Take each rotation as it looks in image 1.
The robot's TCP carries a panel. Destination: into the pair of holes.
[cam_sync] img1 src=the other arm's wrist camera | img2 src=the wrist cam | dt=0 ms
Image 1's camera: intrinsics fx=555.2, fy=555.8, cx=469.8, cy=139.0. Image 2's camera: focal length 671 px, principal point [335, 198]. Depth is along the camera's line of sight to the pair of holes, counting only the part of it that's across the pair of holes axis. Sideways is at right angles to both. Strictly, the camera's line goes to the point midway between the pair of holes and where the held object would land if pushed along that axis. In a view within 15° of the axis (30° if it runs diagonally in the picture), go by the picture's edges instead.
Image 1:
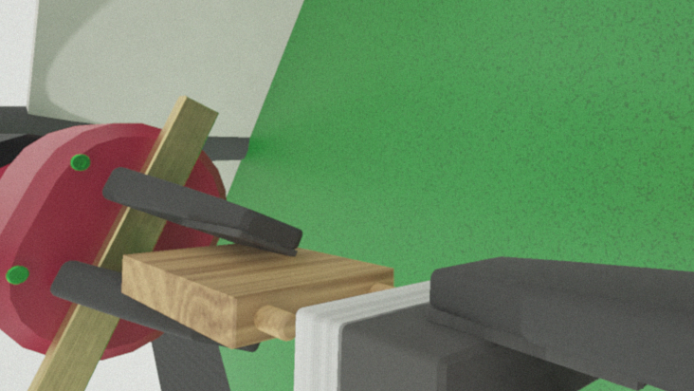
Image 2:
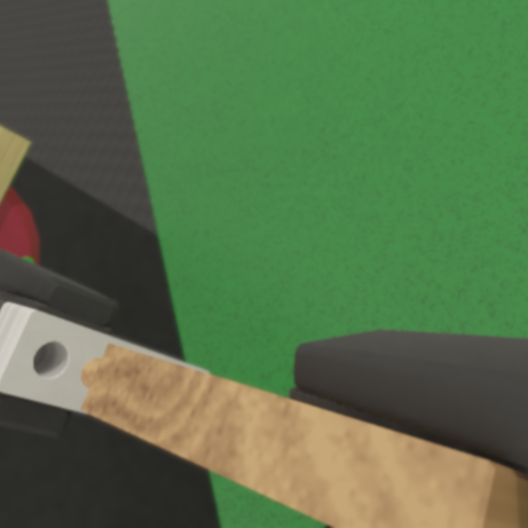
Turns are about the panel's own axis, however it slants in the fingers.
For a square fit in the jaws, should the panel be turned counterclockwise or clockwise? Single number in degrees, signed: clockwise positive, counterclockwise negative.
+23

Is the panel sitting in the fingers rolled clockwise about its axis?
no
